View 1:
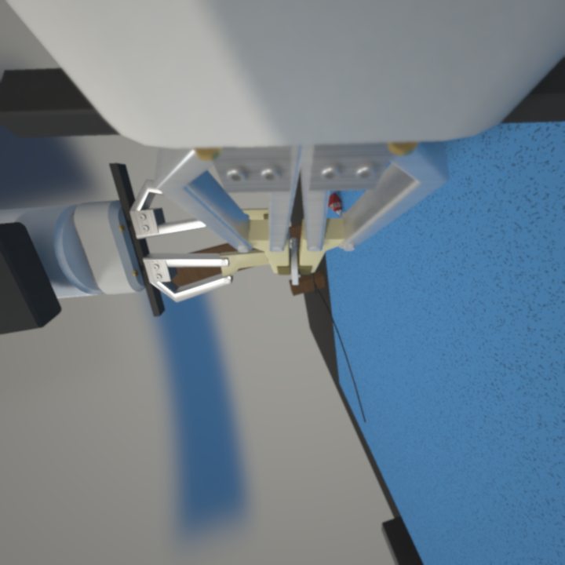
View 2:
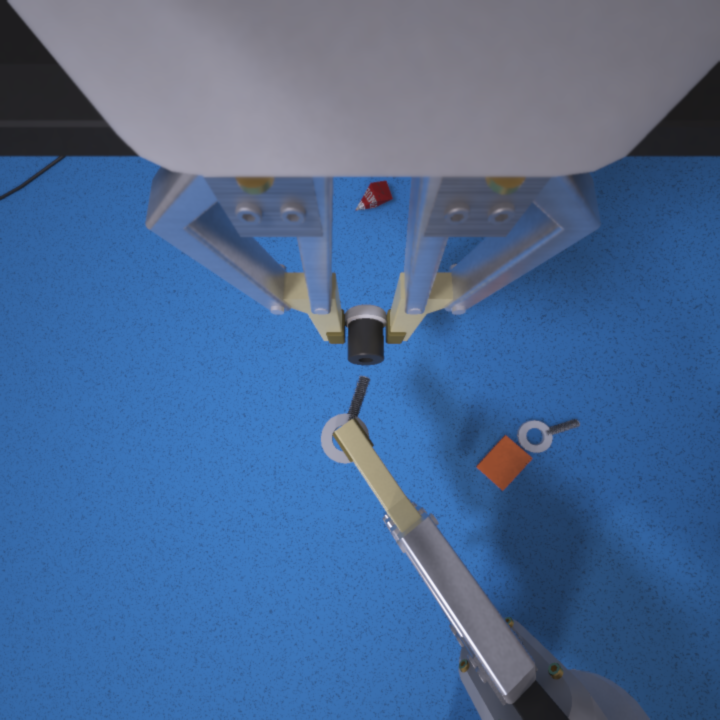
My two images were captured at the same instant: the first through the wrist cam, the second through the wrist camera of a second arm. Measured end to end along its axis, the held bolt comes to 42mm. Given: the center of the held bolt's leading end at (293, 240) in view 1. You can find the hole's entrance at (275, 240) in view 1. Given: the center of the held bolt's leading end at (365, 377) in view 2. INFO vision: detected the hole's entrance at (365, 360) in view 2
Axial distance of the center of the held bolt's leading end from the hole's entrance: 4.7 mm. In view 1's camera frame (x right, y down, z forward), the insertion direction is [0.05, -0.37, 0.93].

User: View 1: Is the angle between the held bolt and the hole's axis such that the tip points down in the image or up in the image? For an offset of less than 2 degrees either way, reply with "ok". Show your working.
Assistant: Tip at (293, 240)
30 mm back along its center line: (294, 265)
If it were straight, that would be at (293, 251)
The difference has a component of 14.5 px down in the image
At about 1.59 px/mm, that's 14.5 / 1.59 = 9.1 mm
Its back end leans asin(9.1 / 30) = 18° that way, so its tip points up in the image
So: Up

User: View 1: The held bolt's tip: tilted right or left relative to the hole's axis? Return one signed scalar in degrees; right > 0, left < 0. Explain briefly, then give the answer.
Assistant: Tip at (293, 240)
30 mm back along its center line: (294, 265)
If it were straight, that would be at (293, 251)
The difference has a component of 1.6 px right
At about 1.65 px/mm, that's 1.6 / 1.65 = 1.0 mm
Its back end leans asin(1.0 / 30) = 2° that way, so its tip points left
So: -2

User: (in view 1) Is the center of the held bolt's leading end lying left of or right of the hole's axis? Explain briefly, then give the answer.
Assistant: Tip at (293, 240), hole at (275, 240)
Gap along the axis ≈ 4.7 mm
Pushed straight in, it lands at (293, 239)
Its miss has a component of 18.5 px right
Scale that way ≈ 1.37 px/mm
Offset = 18.5 / 1.37 = 13.5 mm
So: Right
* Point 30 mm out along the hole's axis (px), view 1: (271, 250)
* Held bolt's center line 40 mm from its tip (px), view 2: (338, 457)
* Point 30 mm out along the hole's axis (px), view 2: (366, 426)
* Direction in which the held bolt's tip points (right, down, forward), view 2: [0.31, -0.91, 0.29]
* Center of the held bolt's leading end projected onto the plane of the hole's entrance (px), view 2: (364, 368)

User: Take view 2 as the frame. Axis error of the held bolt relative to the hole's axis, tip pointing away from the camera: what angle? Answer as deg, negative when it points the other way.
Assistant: 0
